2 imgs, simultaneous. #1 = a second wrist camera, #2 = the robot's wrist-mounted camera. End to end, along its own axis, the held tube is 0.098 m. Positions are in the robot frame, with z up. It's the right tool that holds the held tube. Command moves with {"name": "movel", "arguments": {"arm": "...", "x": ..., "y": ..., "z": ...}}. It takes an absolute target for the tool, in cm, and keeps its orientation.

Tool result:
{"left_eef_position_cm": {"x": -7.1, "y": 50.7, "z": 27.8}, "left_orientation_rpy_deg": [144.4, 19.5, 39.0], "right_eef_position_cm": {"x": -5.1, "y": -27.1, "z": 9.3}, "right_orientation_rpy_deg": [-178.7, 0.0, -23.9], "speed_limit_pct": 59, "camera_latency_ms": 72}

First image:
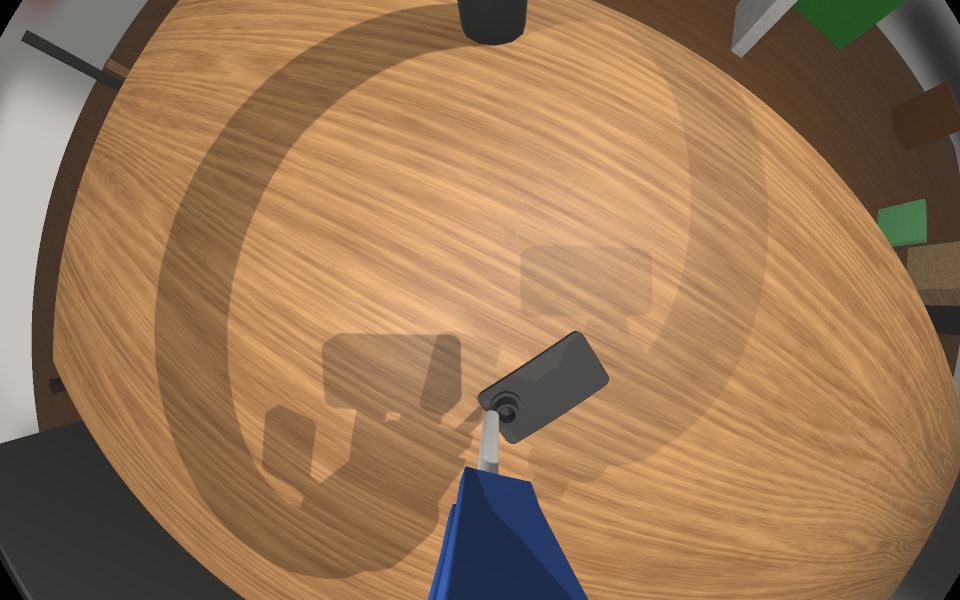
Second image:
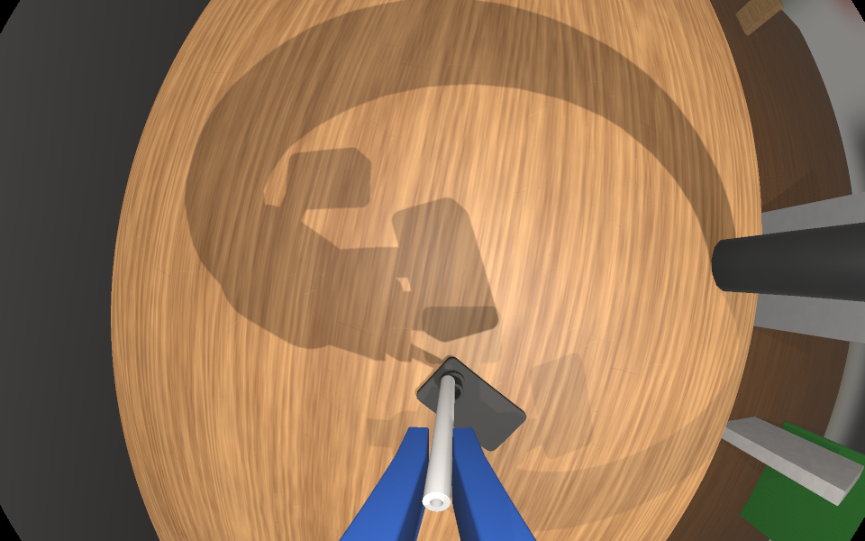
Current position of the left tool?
{"x": -7.1, "y": 50.7, "z": 27.8}
